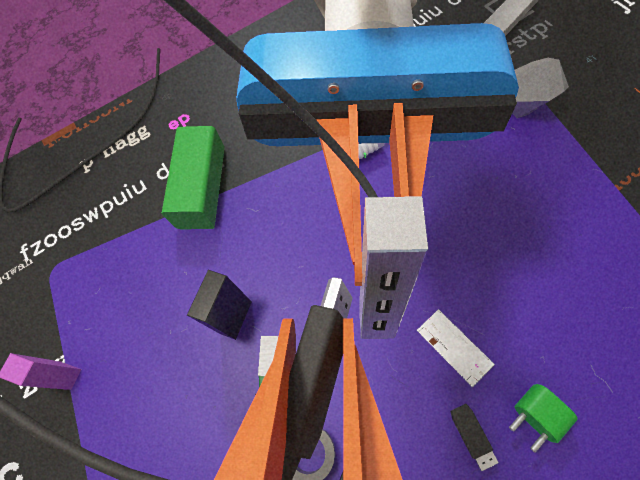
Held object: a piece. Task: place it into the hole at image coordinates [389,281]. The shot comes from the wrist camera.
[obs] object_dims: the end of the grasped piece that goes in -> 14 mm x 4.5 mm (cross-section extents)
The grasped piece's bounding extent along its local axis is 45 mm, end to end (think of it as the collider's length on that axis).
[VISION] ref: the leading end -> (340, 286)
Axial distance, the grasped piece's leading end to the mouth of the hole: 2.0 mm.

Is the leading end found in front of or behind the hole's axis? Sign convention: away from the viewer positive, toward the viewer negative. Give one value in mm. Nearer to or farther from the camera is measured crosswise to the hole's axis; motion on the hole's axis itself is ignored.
-1.9
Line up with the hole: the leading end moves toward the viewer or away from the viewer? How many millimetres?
1.9 mm away
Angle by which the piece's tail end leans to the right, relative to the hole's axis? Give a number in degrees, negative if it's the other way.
-16
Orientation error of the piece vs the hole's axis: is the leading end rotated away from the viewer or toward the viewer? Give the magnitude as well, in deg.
1° toward
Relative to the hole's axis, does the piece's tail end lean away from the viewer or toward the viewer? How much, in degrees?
1° away
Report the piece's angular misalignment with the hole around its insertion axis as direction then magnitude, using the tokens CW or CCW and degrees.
CCW 13
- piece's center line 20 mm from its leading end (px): (320, 354)
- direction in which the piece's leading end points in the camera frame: [0.29, -0.87, 0.40]
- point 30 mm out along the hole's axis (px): (396, 389)
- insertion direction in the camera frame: [0.01, -0.89, 0.45]
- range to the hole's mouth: 12.6 cm
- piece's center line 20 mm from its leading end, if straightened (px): (341, 357)
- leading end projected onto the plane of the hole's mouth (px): (340, 280)
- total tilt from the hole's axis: 16°
